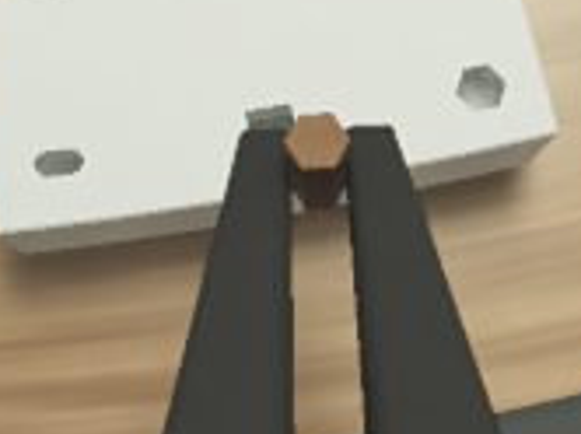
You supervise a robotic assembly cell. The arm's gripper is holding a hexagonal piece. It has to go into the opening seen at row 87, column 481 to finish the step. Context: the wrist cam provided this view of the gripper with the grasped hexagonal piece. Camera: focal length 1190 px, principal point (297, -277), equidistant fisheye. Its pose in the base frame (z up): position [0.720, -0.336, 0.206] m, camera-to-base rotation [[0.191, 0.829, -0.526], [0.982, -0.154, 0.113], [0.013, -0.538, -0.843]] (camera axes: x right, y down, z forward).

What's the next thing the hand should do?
Tilt the hexagonal piece's top 2° right, pivoting on its tip. Turn it 9° counterclockwise, as seen from its top. Shift the hexagonal piece 26 mm right and 20 mm up in the image. Then guide it straight in.
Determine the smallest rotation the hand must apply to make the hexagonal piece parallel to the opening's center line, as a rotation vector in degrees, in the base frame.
[-2, 0, 0]
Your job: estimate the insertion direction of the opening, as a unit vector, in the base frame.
[0.00, 0.00, -1.00]
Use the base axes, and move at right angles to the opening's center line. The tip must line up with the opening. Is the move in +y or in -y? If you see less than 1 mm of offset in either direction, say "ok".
+y
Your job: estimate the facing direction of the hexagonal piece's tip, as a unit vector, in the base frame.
[0.00, 0.04, -1.00]
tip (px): (319, 187)
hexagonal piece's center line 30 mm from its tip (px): (317, 141)
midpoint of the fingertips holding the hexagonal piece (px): (317, 157)
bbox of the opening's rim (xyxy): [456, 64, 505, 111]
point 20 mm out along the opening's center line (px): (503, 51)
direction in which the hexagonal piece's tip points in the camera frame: [0.02, 0.53, 0.85]
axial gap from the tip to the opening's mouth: 23 mm
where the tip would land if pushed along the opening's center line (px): (314, 214)
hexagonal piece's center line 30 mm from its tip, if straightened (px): (327, 140)
